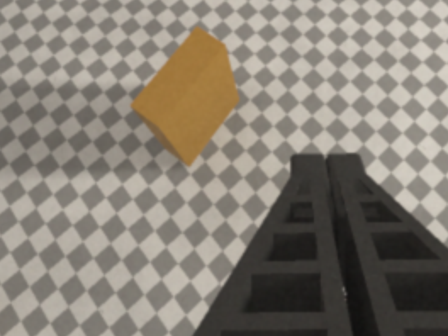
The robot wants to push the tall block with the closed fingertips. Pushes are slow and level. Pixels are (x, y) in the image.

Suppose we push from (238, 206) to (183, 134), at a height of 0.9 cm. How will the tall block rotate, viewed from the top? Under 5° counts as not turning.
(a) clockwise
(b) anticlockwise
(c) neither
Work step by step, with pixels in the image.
In the image, it goes mostly up.
The center of mass is at (192, 102). Projected to the push's height, it's at (201, 120).
The push's line passes left of the center of mass.
Pushing up, left of the center of mass, turns it clockwise.
Answer: a
